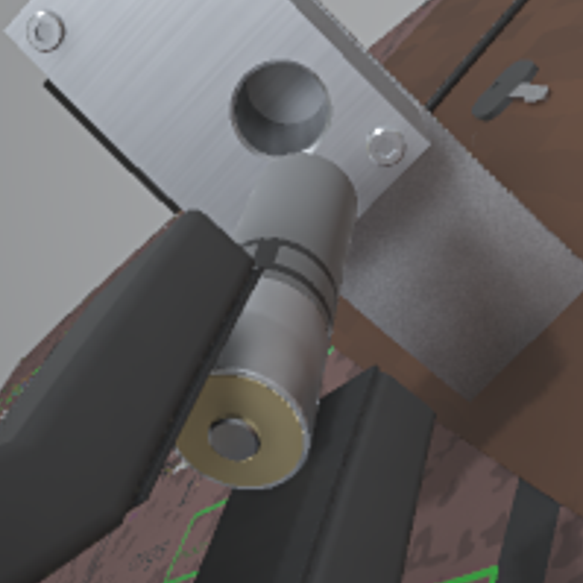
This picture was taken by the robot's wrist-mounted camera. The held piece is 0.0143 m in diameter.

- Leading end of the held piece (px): x=305, y=201
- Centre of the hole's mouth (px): x=280, y=111
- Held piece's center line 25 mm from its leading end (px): x=275, y=296
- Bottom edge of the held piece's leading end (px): x=313, y=249
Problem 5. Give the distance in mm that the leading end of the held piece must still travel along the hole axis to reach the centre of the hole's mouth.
Unclear from nearly end-on: about 22 to 41 mm. A side view would help.
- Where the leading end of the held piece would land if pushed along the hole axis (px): x=310, y=135
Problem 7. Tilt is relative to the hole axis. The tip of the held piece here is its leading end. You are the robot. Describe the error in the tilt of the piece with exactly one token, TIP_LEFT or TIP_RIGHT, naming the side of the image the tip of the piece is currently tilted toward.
TIP_RIGHT
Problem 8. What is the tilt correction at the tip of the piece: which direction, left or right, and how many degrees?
Left, 8°
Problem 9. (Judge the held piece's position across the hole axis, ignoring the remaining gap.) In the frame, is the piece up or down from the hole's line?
It's down from the line in the frame.
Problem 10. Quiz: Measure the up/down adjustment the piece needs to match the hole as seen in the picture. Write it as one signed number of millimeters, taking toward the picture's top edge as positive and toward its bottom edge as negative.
+4.4 mm
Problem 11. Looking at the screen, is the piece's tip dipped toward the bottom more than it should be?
No
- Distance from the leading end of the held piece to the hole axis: 6.3 mm
